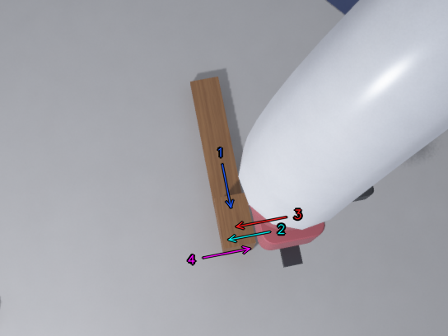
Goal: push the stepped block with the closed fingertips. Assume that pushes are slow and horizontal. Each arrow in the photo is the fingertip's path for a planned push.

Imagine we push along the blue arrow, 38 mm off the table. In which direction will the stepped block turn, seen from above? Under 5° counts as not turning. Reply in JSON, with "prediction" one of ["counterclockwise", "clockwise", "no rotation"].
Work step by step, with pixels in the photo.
The push goes from (222, 164) to (230, 207).
In the photo, it goes mostly down.
The center of mass is at (227, 195).
The push's line passes through the center of mass.
Pushing down, through the center of mass, slides it with almost no turn.
Answer: {"prediction": "no rotation"}
